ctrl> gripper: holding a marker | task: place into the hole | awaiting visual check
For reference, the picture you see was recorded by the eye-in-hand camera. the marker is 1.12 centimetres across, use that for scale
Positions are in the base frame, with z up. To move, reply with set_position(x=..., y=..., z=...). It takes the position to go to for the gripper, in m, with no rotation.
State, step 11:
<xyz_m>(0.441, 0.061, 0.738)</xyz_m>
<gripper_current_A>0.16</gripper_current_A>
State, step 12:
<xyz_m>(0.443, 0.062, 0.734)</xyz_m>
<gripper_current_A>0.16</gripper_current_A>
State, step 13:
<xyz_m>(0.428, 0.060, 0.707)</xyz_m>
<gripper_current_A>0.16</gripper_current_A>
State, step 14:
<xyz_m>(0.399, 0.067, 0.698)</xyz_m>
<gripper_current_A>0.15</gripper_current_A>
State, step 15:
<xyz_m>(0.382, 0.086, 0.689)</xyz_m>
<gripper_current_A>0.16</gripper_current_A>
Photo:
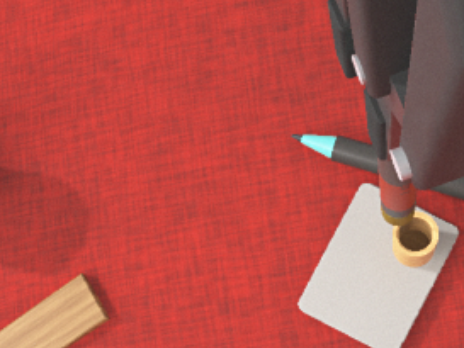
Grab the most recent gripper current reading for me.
0.16 A
